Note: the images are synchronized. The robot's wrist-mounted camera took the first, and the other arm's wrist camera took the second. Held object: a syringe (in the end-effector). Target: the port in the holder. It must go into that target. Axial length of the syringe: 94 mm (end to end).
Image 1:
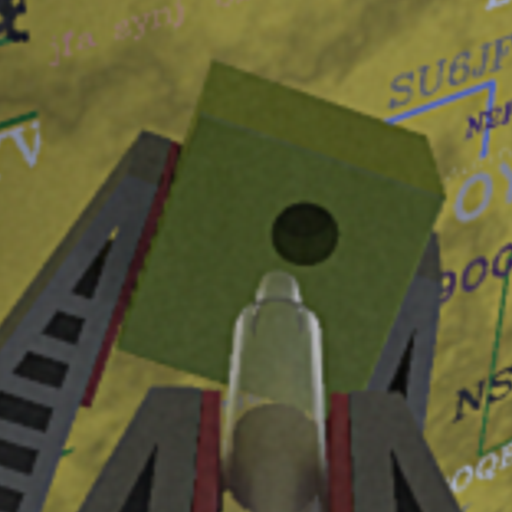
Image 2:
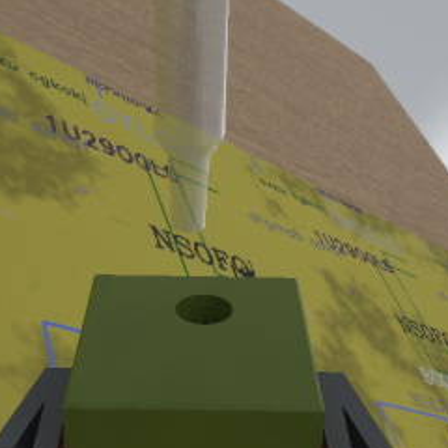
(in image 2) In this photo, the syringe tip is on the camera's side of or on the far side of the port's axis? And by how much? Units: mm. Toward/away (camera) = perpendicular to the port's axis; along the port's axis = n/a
Camera's side, 2.4 mm
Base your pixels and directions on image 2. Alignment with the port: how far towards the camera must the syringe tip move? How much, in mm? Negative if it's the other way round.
-2.4
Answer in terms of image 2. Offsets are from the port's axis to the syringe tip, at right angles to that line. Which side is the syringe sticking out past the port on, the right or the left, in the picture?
left
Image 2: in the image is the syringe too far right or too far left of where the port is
too far left
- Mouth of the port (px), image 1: (304, 234)
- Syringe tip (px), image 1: (278, 289)
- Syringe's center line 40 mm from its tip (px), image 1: (274, 453)
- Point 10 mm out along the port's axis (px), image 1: (305, 262)
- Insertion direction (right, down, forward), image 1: [0.00, -0.30, 0.95]
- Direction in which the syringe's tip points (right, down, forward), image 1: [0.00, -0.30, 0.95]
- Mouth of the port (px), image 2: (204, 309)
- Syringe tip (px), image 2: (187, 225)
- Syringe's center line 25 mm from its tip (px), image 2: (189, 48)
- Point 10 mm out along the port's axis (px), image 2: (205, 250)
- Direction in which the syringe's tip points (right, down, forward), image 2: [-0.02, 0.89, 0.45]
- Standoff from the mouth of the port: 15.1 mm
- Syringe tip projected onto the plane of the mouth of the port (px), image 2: (186, 317)
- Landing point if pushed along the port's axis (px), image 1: (279, 244)
